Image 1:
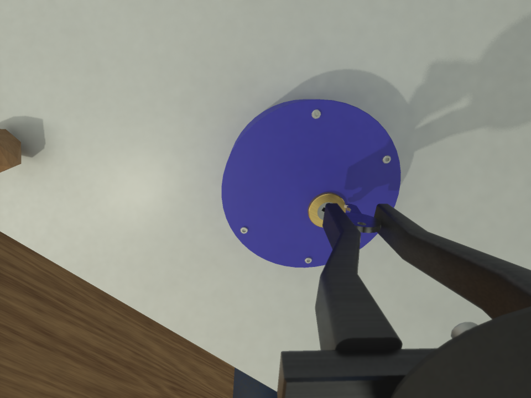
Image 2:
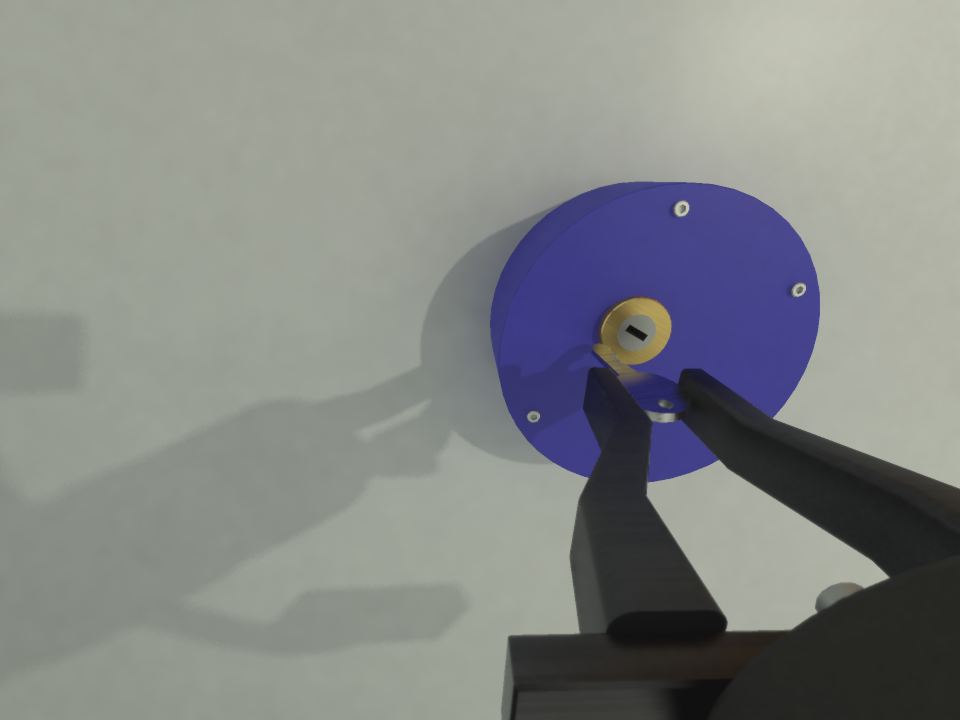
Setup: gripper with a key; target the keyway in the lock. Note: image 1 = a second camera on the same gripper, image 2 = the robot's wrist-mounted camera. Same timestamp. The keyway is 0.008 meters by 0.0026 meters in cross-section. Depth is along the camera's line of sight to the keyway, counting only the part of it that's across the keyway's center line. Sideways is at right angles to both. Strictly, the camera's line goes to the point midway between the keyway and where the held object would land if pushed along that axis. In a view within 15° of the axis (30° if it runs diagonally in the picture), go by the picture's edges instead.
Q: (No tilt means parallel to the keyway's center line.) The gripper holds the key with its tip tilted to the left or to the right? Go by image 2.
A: The tip is tilted to the left.

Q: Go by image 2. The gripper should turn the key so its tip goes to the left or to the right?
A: So the tip goes to the right.

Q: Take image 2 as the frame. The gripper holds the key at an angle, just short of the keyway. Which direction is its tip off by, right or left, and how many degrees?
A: Left, 13 degrees

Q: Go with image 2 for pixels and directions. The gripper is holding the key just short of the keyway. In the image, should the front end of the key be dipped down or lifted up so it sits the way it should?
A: down

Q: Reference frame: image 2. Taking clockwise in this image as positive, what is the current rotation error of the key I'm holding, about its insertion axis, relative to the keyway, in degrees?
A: -28°

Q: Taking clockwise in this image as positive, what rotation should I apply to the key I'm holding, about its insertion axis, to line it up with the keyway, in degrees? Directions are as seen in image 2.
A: +28°

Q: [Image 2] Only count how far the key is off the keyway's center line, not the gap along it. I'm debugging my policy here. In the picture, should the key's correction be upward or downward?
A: Upward

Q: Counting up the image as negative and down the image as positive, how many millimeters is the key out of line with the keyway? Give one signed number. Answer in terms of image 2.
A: +4.5 mm

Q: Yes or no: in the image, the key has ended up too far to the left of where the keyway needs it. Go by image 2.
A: Yes

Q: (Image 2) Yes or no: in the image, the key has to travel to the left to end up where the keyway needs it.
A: No

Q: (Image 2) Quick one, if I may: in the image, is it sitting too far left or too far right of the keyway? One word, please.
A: left
